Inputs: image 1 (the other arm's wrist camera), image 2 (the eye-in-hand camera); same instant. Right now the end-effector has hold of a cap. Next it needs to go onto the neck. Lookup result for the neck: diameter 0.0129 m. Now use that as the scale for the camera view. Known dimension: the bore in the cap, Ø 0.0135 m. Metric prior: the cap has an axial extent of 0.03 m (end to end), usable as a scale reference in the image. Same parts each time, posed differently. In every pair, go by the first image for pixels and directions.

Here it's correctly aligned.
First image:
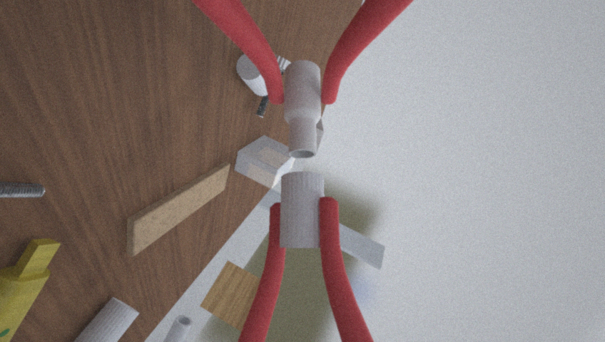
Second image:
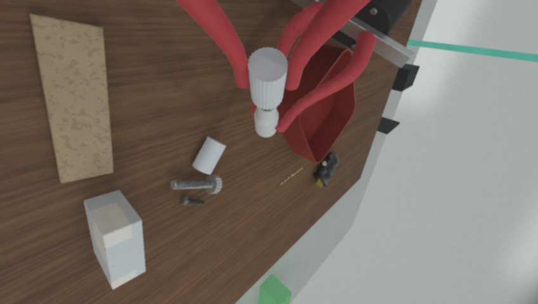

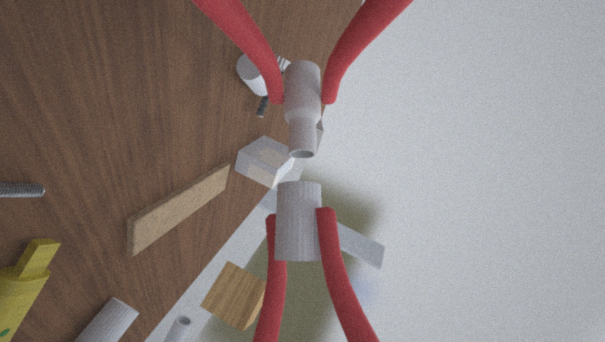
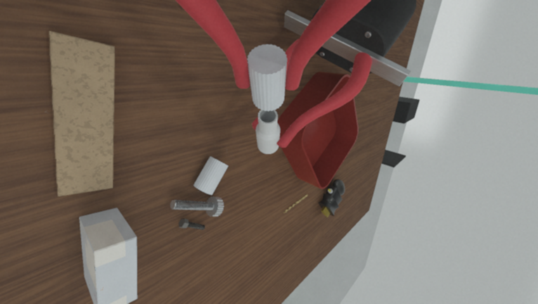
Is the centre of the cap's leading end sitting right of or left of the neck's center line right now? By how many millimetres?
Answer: Left, 1.4 mm

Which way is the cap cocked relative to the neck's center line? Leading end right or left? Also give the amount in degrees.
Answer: Right, 1°

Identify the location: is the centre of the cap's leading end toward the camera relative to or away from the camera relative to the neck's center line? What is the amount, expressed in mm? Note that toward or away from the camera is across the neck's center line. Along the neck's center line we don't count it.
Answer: Toward, 2.6 mm

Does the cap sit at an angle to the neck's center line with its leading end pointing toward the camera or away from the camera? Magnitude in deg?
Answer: 0°

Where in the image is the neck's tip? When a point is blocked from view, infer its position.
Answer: (302,154)

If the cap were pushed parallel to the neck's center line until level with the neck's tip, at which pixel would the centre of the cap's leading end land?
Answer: (299,152)

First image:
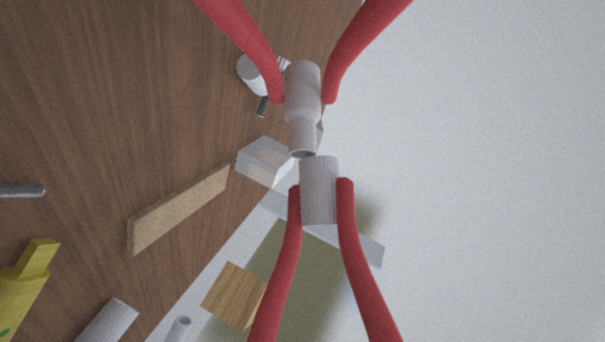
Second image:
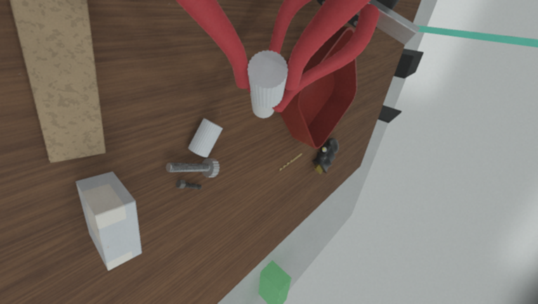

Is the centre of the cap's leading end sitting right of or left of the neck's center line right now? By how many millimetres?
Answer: Right, 7.4 mm

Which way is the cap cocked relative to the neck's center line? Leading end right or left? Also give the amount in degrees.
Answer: Left, 3°

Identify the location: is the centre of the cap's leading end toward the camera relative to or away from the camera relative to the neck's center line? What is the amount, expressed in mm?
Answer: Away, 6.3 mm

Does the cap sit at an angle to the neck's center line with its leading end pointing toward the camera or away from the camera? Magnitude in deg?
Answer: Toward, 4°

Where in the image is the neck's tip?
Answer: (302,154)

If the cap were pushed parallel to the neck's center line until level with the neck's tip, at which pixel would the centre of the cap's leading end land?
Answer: (318,158)

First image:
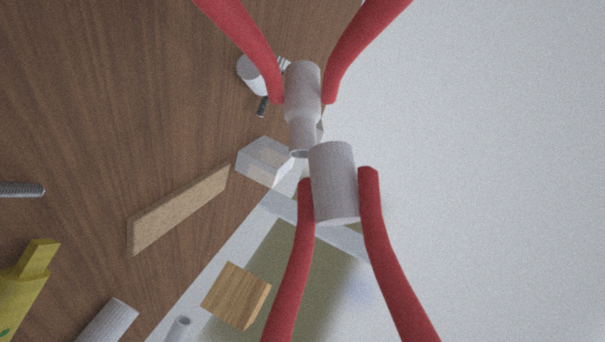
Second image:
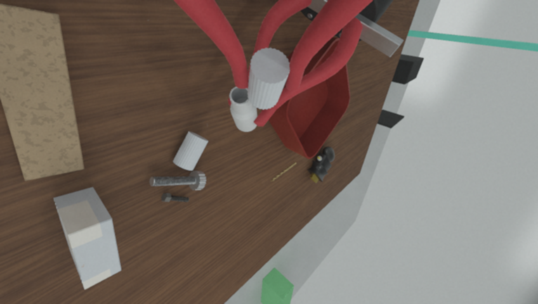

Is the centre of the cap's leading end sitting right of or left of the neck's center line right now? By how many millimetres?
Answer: Right, 11.8 mm

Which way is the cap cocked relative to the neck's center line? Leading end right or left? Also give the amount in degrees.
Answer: Left, 6°

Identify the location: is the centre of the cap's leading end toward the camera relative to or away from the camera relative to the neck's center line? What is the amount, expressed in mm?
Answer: Toward, 7.6 mm

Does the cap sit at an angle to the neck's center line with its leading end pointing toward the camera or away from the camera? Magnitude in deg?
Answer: Away, 4°

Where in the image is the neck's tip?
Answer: (302,154)

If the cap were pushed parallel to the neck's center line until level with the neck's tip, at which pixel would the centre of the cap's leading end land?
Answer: (329,148)

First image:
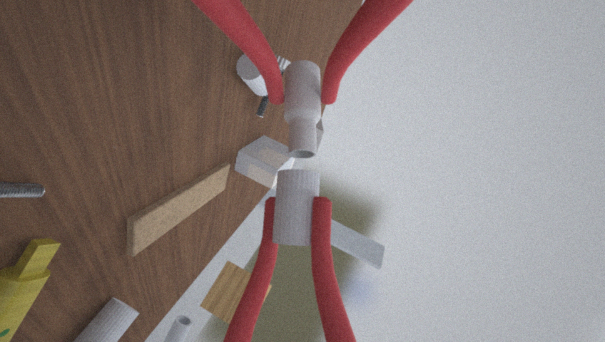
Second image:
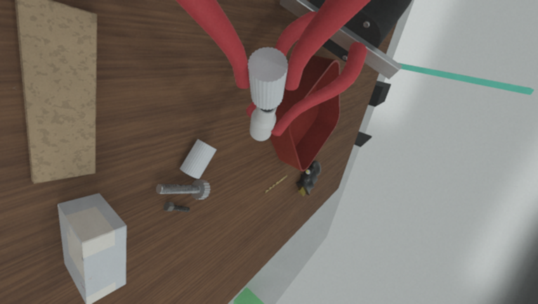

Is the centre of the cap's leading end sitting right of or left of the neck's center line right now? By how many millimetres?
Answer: Left, 1.7 mm

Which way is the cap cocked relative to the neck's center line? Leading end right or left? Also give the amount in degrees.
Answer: Right, 3°

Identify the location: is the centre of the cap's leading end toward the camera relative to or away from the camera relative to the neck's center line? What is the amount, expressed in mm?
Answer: Toward, 0.6 mm

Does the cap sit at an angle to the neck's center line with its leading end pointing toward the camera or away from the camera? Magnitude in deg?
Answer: Toward, 6°

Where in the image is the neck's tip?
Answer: (302,154)

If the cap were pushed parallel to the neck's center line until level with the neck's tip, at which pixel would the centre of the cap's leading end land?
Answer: (298,154)
